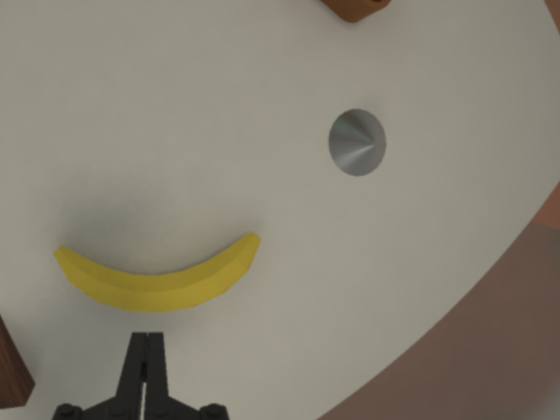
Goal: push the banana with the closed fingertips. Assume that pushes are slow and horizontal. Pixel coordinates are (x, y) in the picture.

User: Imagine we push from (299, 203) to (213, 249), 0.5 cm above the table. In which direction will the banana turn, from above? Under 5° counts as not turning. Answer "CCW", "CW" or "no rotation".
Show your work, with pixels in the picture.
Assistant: In the picture, it goes mostly left.
The center of mass is at (158, 282).
The push's line passes through the center of mass.
Pushing left, through the center of mass, slides it with almost no turn.
Answer: no rotation
